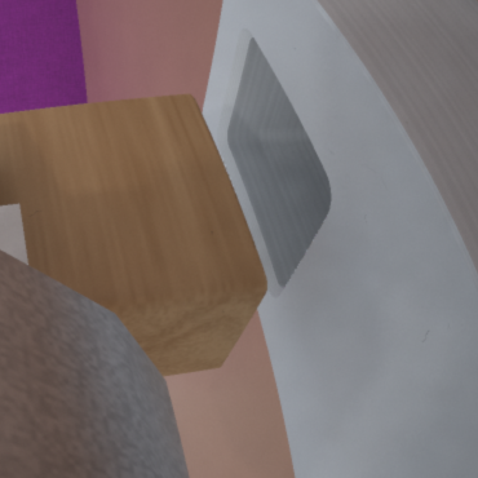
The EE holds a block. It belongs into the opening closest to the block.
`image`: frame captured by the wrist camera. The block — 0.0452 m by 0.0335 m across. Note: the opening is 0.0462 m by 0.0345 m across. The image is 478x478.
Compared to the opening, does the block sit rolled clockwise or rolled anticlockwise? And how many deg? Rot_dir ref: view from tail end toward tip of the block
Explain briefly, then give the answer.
Across its tip, its midline runs from [182, 148] to [242, 332]
Matched to the opening, that would run from [182, 148] to [242, 332]
So it's rolled about 0°
=> 0°
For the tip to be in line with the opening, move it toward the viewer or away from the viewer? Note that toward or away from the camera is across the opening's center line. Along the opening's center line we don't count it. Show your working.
Tip at [211, 230], opening at [263, 160]
Gap along the axis ≈ 17.2 mm
Pushed straight in, it lands at [288, 223]
Its miss has a component of 19.1 px toward the viewer
Scale that way ≈ 1.95 px/mm
Offset = 19.1 / 1.95 = 9.8 mm
=> away
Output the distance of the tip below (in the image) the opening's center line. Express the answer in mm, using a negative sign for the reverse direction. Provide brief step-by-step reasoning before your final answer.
Tip at [211, 230], opening at [263, 160]
Gap along the axis ≈ 17.2 mm
Pushed straight in, it lands at [288, 223]
Its miss has a component of 64.6 px toward the bottom of the picture
Scale that way ≈ 4.84 px/mm
Offset = 64.6 / 4.84 = 13.3 mm
=> 13.3
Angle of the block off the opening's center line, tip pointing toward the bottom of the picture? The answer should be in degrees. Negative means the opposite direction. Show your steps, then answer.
Tip at [211, 230]
30 mm back along its center line: [62, 249]
If it were straight, that would be at [62, 244]
The difference has a component of 4.1 px toward the bottom of the picture
At about 5.28 px/mm, that's 4.1 / 5.28 = 0.8 mm
Its tail end leans asin(0.8 / 30) = 2° that way, so its tip points toward the top of the picture
=> -2
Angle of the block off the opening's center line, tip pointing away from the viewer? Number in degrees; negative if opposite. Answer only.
1
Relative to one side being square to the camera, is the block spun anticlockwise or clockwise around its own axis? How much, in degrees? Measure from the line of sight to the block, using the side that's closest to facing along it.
anticlockwise, 33°
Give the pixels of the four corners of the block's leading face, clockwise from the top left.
[192, 92], [269, 286], [221, 366], [172, 194]
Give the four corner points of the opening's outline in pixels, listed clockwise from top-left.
[243, 31], [329, 195], [273, 293], [218, 138]
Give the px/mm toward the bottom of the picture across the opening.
4.7
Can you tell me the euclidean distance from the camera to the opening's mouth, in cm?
13.4 cm
